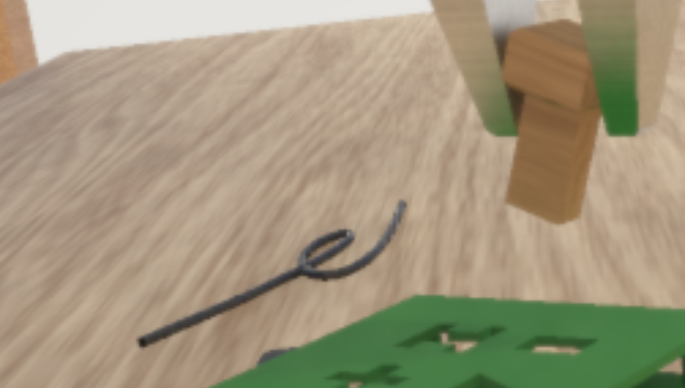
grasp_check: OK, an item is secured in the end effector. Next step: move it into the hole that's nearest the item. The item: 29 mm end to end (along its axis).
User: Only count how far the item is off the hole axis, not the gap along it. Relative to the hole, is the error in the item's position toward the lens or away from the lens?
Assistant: Away from the lens
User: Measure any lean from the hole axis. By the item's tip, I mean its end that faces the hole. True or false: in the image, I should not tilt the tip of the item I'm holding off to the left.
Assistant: True
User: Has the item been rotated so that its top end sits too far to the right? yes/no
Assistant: yes
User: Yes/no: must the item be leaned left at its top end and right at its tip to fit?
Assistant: yes
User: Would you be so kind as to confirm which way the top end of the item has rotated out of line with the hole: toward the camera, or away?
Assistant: Toward
